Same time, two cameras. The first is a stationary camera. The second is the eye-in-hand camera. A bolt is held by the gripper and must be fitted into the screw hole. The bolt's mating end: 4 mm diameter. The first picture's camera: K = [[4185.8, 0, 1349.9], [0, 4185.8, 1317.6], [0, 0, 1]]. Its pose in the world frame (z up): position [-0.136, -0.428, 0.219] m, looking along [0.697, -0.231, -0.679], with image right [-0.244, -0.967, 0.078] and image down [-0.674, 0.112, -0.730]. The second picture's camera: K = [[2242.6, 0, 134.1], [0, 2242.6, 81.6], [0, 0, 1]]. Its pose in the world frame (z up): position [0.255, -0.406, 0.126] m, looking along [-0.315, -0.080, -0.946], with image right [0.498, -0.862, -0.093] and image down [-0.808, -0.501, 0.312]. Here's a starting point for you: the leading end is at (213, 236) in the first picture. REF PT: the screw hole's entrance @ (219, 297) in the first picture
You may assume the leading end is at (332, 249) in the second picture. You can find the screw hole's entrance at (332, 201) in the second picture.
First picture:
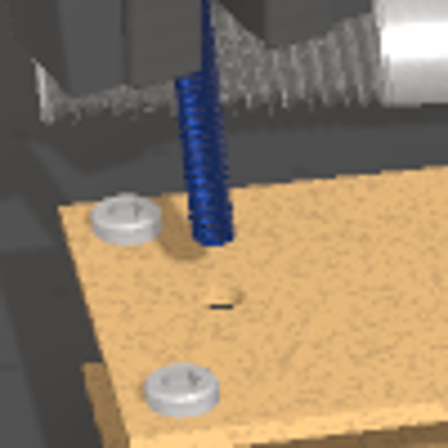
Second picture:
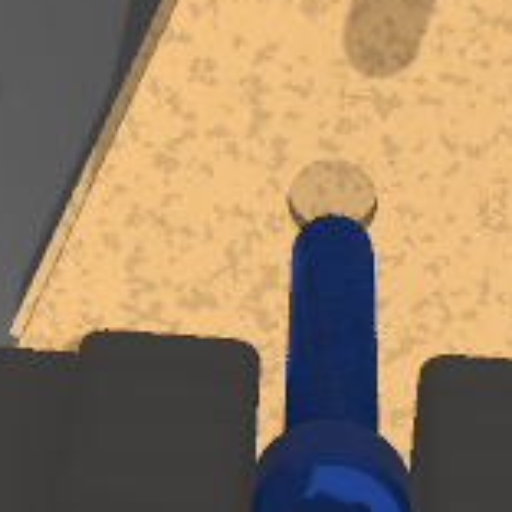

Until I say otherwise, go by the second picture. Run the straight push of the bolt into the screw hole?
Yes. It's lined up and straight, so guide it straight in.

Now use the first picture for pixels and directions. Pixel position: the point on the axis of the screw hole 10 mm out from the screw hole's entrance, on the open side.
(207, 197)

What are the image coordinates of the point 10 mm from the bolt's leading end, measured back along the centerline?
(202, 135)

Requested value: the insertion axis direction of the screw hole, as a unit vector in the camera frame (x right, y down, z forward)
[-0.08, 0.73, 0.68]

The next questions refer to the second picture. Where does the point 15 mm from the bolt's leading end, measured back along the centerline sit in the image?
(331, 387)

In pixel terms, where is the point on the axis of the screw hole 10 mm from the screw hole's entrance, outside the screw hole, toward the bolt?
(330, 278)

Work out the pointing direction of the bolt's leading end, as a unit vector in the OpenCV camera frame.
[0.09, -0.32, 0.94]

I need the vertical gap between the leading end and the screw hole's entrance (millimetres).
6

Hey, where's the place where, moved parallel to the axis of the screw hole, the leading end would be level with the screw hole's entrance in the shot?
(333, 203)

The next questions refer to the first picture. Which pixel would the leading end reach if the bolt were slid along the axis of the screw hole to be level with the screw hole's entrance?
(220, 297)
